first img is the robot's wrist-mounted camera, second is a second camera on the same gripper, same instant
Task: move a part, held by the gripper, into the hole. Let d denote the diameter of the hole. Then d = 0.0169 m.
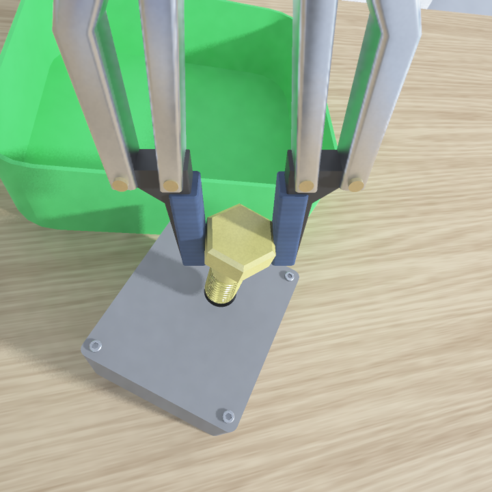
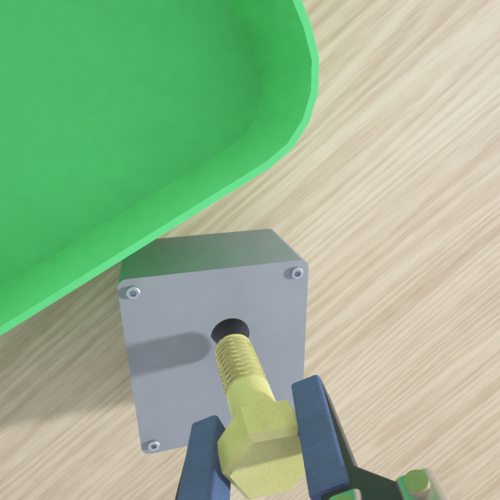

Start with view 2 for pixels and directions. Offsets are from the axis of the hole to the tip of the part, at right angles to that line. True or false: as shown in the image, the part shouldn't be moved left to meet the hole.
True
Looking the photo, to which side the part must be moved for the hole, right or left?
Right
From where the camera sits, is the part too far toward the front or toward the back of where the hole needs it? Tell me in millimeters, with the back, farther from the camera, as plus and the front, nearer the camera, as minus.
+1.8 mm
